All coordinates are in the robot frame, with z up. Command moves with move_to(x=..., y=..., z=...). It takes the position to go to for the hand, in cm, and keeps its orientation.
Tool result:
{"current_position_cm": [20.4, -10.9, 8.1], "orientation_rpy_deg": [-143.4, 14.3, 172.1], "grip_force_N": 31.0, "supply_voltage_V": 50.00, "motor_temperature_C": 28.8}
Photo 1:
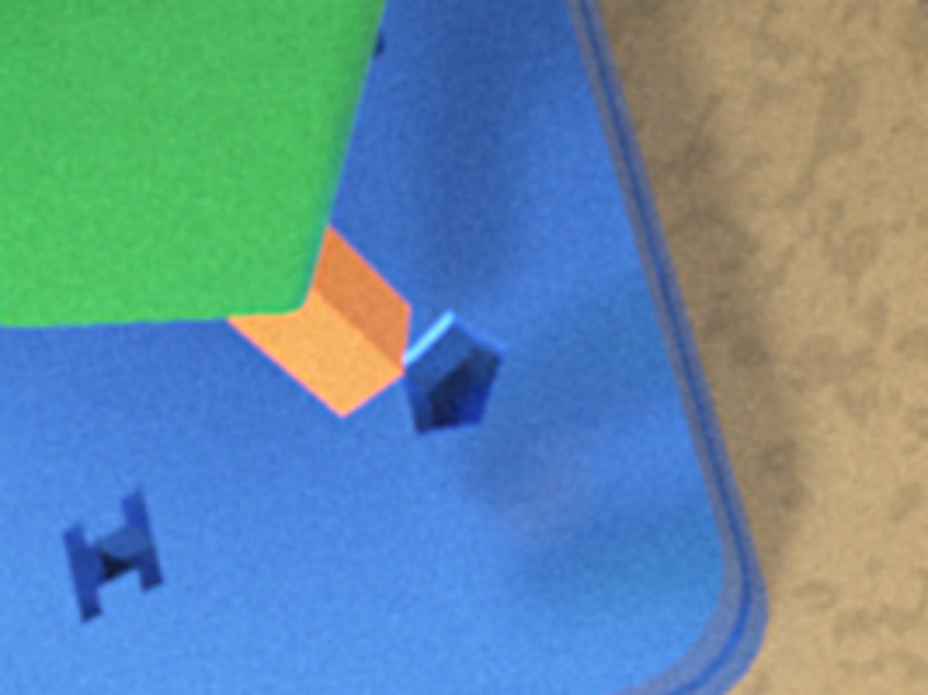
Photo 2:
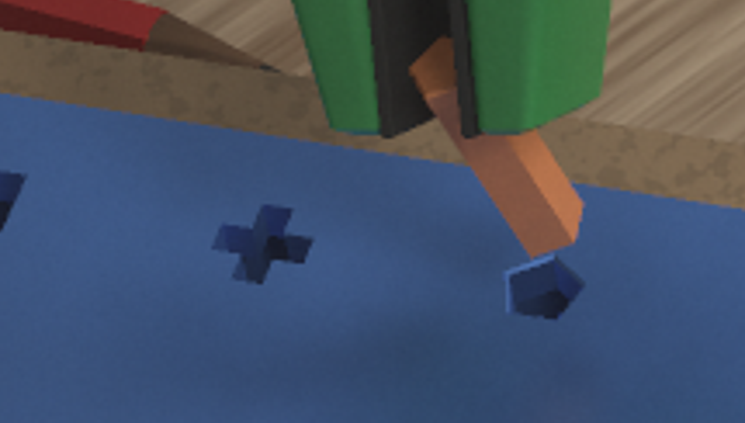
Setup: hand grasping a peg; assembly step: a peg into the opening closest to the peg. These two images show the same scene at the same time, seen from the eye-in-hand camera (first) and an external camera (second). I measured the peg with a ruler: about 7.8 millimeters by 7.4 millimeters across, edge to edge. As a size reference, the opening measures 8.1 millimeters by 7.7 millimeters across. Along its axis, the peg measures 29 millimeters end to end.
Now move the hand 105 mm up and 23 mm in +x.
move_to(x=22.7, y=-10.9, z=18.6)
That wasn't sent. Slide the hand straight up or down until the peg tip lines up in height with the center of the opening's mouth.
move_to(x=20.4, y=-10.9, z=6.9)
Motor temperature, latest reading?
28.8 C
